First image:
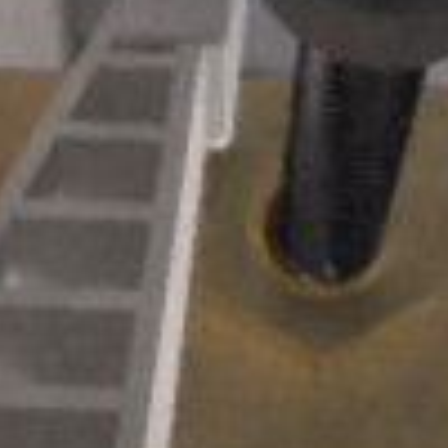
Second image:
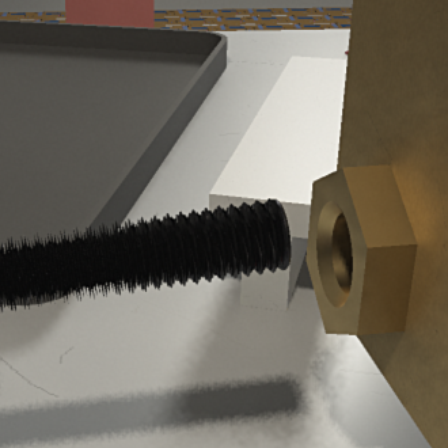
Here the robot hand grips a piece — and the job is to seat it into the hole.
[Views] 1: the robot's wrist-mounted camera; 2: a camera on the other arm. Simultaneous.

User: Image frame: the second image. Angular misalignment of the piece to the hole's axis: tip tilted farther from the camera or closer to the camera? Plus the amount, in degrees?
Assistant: Closer, 2.4 degrees
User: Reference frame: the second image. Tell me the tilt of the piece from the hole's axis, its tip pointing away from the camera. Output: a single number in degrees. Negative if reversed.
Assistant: -2.4
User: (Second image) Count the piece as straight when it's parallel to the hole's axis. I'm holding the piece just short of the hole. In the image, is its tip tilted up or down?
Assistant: Up
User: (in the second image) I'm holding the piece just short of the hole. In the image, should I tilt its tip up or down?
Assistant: Down
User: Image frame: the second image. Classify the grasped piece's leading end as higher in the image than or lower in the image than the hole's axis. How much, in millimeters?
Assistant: Higher, 4 mm
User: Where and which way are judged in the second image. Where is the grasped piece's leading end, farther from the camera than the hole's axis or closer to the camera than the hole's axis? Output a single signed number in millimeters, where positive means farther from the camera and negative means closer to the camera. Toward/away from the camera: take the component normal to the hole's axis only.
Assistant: -2
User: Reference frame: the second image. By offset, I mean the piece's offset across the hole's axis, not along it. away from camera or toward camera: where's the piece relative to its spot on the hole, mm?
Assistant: toward camera, 2 mm
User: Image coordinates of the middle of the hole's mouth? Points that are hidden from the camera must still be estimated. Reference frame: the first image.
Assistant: (322,222)
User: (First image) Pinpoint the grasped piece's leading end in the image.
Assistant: (327,236)
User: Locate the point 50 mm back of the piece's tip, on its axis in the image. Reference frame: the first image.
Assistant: (370,14)
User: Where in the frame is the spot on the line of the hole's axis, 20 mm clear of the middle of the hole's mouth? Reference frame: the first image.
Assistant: (336,163)
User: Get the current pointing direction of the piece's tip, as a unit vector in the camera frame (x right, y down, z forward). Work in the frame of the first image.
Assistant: [-0.07, 0.54, 0.84]
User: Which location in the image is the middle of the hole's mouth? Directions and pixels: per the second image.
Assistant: (333,254)
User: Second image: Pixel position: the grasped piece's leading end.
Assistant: (281,234)
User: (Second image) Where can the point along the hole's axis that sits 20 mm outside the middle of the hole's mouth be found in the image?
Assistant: (213,263)
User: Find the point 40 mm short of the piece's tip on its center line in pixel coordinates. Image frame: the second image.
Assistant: (31,271)
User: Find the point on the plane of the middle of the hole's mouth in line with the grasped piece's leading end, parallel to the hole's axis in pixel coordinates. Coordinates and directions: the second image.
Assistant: (336,230)
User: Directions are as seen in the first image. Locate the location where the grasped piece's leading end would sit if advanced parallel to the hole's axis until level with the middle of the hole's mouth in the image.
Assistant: (321,260)
